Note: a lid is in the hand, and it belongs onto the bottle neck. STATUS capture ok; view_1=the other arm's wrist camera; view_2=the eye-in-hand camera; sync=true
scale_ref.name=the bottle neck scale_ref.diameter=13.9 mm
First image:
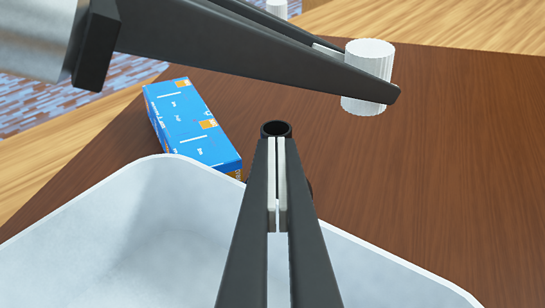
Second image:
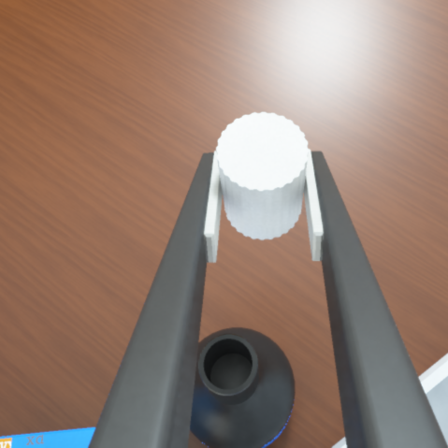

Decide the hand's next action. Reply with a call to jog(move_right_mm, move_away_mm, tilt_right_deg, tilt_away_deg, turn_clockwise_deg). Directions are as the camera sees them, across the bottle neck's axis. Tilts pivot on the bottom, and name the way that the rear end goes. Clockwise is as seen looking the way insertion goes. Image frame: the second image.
jog(-12.5, -35.4, 0, 0, 0)
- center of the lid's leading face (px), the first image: (363, 104)
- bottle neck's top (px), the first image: (276, 128)
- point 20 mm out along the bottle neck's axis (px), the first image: (275, 86)
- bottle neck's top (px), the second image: (228, 363)
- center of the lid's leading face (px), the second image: (263, 204)
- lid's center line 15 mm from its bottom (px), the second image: (262, 174)
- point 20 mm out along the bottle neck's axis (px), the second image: (221, 345)
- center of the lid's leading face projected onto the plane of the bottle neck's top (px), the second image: (263, 218)
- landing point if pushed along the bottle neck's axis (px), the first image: (361, 121)
